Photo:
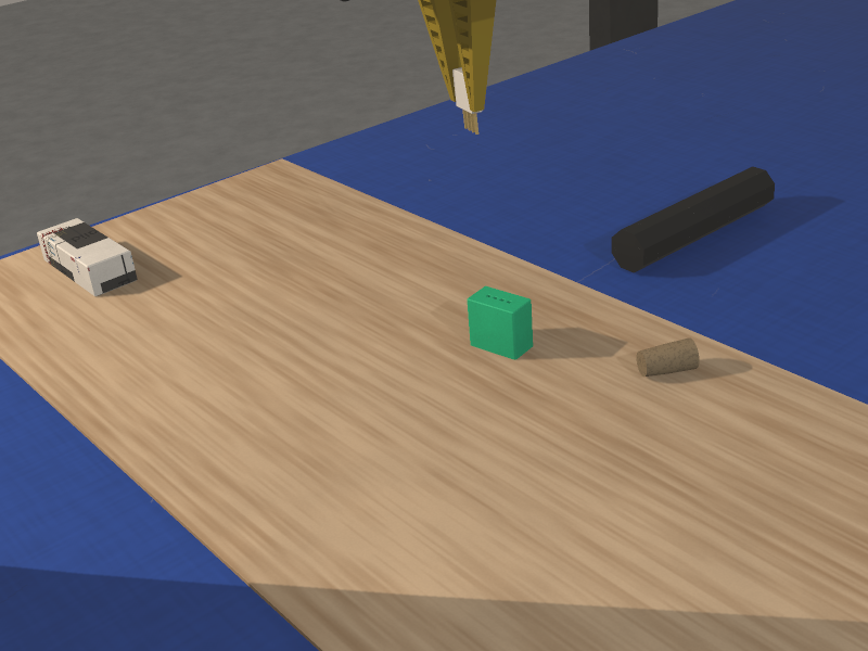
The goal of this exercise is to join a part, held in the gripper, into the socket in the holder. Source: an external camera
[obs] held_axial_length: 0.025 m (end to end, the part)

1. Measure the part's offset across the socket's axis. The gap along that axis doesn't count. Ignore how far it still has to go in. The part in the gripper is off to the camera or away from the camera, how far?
Away from the camera, 15.2 mm.
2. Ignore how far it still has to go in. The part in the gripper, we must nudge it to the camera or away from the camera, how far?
To the camera, 15.2 mm.
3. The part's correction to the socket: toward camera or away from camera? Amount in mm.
Toward camera, 15.2 mm.
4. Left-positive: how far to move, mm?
-6.8 mm
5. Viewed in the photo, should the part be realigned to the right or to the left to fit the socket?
Right
